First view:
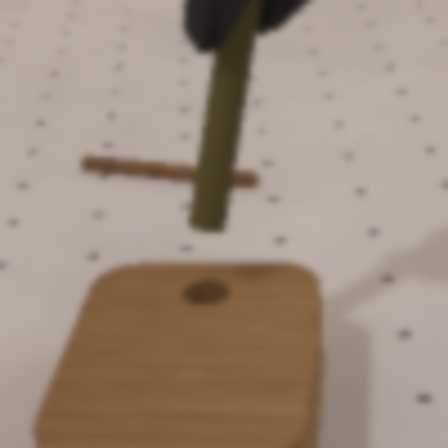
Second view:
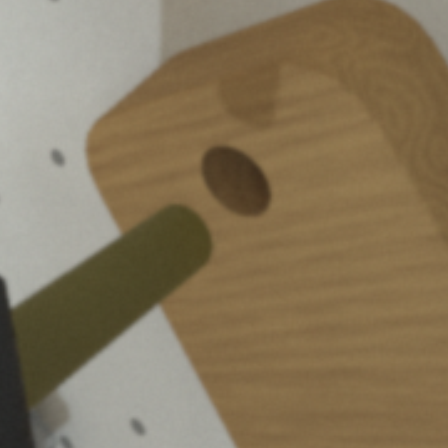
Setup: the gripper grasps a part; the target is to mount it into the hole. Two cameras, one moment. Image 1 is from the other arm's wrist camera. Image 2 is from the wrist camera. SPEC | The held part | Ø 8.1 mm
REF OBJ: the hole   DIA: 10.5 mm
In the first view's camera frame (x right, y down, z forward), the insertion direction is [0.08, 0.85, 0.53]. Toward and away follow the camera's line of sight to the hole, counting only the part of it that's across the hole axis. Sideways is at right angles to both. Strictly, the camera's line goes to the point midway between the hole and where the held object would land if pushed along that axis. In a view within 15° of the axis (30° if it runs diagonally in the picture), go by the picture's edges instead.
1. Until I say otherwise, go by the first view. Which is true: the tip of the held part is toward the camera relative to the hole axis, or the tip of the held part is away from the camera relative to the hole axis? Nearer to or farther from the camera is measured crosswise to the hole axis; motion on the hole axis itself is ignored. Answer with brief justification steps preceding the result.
The first view: tip at (206, 227), hole at (206, 292)
The second view: tip at (182, 237), hole at (235, 181)
Let g be the gap along the axis, d the offset away from the first view's camera, and s the offset to the right in the first view
s ≈ 1.6 mm
In the first view it looks 13.7 mm out along the axis: 0.86 g + 0.51 d = 13.7
In the second view it looks -0.3 mm across the axis (right is positive): -0.97 d + 0.24 s = -0.3
Solving: g = 15.5 mm, d = 0.7 mm
Answer: away

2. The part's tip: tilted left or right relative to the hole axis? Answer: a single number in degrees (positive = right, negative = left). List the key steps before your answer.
Tip at (206, 227)
30 mm back along its center line: (228, 88)
If it were straight, that would be at (193, 94)
The difference has a component of 35.5 px right
At about 4.97 px/mm, that's 35.5 / 4.97 = 7.1 mm
Its back end leans asin(7.1 / 30) = 14° that way, so its tip points left
Answer: -14

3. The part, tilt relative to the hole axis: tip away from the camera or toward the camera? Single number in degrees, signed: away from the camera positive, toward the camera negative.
-10
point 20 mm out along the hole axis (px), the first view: (197, 210)
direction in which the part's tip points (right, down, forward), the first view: [-0.15, 0.92, 0.36]
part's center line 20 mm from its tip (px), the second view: (101, 297)
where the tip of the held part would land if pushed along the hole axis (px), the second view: (239, 172)
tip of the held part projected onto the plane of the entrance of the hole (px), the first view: (213, 290)
